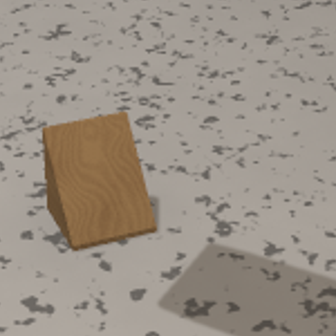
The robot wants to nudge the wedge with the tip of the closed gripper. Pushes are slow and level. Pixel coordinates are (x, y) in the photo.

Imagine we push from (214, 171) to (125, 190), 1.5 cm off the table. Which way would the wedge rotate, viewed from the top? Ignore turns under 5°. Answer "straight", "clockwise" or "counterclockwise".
clockwise
